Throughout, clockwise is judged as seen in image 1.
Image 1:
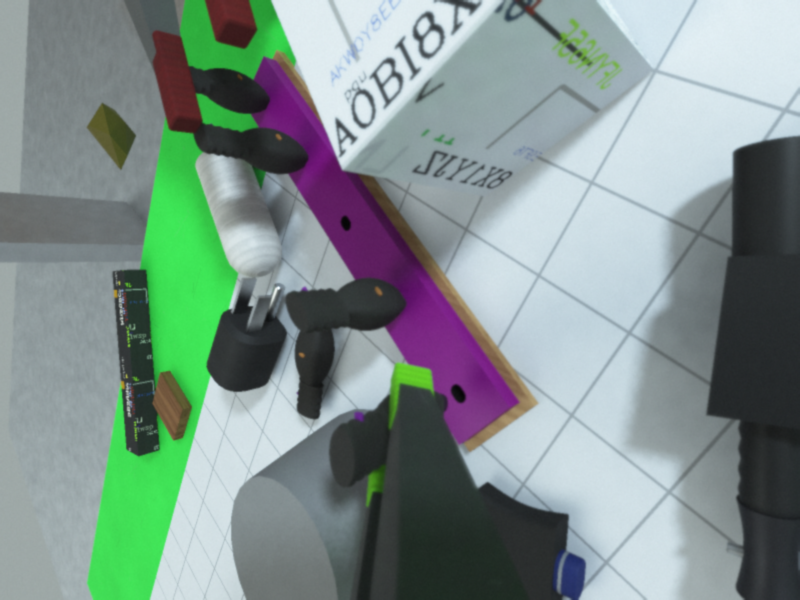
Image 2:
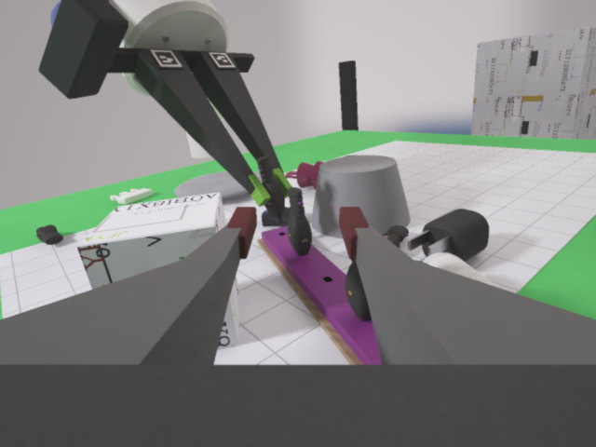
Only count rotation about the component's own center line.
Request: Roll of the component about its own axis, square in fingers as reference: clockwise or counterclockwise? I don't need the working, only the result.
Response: counterclockwise

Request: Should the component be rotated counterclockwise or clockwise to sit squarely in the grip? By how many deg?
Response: clockwise, 23°
